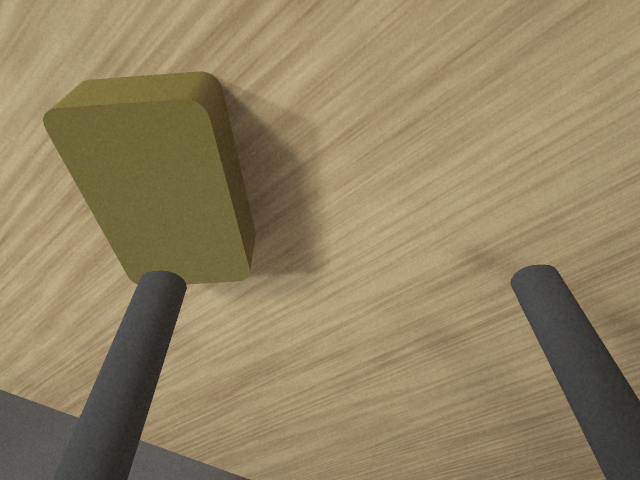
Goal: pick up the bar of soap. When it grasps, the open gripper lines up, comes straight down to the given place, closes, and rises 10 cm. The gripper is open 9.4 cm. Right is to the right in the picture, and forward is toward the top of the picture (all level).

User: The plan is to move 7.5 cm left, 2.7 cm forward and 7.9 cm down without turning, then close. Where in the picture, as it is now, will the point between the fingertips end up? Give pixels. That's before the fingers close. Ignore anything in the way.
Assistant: [146, 85]

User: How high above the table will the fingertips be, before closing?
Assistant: 0.6 cm

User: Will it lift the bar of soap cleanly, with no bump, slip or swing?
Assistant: No
